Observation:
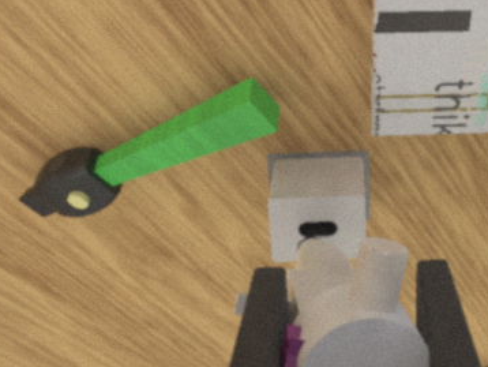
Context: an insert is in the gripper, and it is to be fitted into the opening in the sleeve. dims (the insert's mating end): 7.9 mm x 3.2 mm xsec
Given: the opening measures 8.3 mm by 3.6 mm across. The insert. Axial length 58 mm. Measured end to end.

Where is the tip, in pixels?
[312, 240]
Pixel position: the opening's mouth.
[318, 229]
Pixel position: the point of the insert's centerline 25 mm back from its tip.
[330, 285]
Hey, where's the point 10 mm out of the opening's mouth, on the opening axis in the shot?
[316, 258]
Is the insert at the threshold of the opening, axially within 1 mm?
yes
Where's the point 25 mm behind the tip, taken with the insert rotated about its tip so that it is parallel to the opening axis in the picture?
[307, 324]
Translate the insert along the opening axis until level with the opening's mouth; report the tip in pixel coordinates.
[312, 239]
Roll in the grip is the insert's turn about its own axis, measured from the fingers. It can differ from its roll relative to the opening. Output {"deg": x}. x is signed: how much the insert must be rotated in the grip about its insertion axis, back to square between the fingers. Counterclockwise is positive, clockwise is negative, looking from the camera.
{"deg": 14}
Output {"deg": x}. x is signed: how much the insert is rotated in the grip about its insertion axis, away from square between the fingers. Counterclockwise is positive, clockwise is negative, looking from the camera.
{"deg": -14}
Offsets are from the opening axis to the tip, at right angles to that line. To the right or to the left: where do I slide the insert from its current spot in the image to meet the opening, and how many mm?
To the right, 1.1 mm
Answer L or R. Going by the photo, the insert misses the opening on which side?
L
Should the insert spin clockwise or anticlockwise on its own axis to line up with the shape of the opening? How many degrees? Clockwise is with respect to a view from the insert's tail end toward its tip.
16° anticlockwise
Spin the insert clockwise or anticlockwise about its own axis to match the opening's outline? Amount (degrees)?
16° anticlockwise
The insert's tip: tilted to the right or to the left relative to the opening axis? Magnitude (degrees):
9° left
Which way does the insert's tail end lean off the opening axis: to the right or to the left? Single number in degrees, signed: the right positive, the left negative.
9
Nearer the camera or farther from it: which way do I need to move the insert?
Nearer the camera.
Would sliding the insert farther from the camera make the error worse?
Yes
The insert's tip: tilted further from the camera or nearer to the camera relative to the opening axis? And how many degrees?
18° further
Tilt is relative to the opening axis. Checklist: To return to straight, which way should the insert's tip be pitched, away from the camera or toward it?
The tip should be pitched 18° toward the camera.
